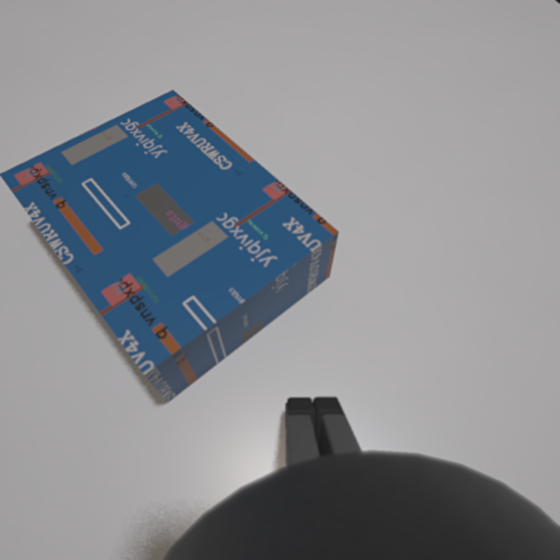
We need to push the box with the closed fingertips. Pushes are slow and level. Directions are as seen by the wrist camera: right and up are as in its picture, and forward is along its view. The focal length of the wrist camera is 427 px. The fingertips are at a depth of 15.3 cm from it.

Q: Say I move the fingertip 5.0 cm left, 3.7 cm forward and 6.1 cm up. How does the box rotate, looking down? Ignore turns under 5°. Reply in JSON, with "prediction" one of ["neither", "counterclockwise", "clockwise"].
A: {"prediction": "neither"}

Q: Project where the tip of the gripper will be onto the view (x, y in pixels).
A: [193, 265]

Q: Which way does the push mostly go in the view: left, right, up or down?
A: up

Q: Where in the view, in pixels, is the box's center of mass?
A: [170, 227]

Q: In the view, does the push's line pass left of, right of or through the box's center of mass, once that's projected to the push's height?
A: Through it
